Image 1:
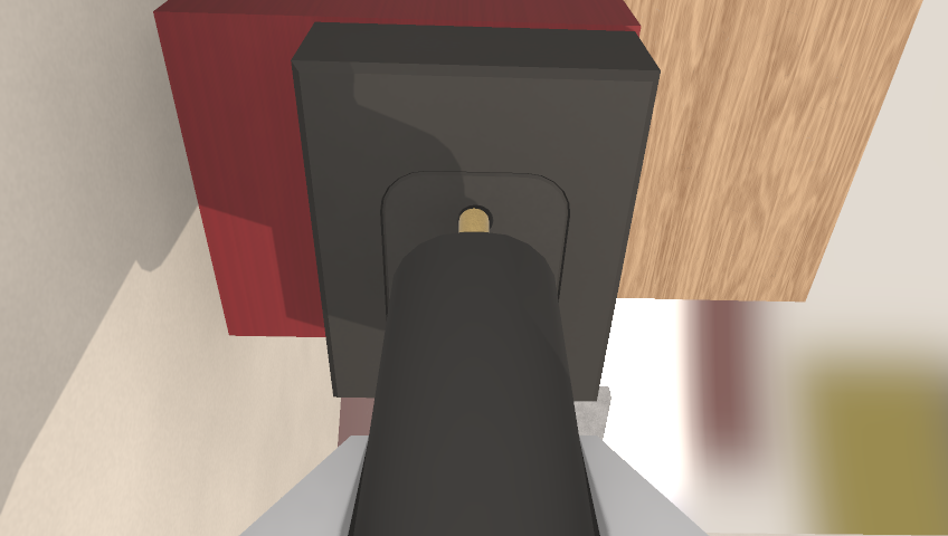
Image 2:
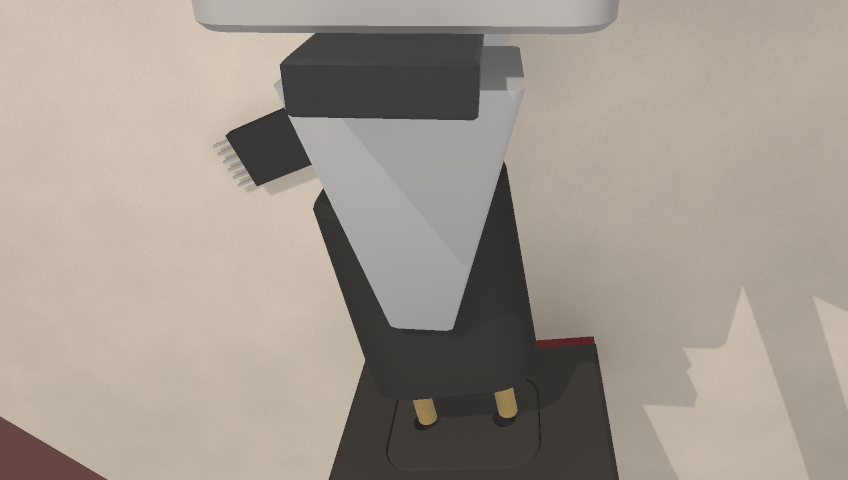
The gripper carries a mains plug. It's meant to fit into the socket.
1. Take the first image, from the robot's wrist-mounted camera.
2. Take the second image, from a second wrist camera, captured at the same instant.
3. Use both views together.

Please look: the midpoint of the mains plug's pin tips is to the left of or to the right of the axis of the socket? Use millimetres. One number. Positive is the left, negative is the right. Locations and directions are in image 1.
-0.1

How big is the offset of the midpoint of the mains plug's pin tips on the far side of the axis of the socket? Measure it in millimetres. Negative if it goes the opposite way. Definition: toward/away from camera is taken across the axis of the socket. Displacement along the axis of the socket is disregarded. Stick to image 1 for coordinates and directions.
-1.2

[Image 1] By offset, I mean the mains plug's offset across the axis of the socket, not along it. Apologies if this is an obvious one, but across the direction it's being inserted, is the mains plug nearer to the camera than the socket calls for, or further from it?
nearer

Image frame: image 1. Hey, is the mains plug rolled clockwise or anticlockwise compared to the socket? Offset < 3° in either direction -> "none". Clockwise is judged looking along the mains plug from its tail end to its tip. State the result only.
none

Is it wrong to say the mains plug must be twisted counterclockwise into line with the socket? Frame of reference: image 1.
Yes

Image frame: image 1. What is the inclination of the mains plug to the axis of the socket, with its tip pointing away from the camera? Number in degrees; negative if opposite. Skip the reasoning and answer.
-1
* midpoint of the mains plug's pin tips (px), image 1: (473, 270)
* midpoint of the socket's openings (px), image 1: (473, 271)
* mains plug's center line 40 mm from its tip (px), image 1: (474, 490)
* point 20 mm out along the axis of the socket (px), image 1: (474, 358)
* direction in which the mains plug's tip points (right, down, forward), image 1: [0.00, -0.60, 0.80]
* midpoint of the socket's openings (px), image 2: (463, 419)
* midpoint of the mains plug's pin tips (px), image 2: (467, 416)
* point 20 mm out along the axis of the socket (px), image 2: (448, 355)
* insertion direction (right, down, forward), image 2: [0.20, 0.85, 0.48]
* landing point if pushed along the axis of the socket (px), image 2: (468, 419)
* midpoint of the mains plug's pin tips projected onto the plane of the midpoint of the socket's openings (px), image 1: (473, 265)
